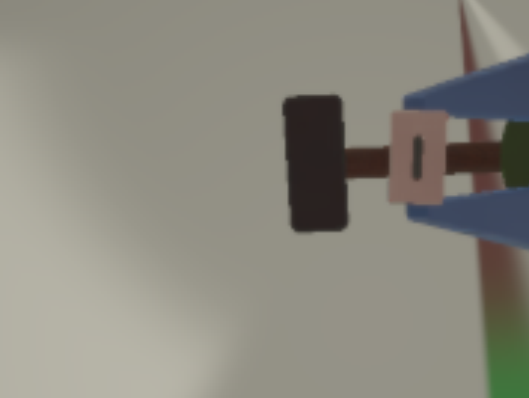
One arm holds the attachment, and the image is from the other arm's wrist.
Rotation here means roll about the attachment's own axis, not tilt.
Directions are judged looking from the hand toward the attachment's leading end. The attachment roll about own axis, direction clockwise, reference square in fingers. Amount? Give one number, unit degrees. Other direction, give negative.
-5

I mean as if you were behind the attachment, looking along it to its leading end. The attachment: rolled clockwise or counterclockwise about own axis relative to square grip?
counterclockwise

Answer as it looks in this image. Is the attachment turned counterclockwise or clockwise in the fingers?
clockwise
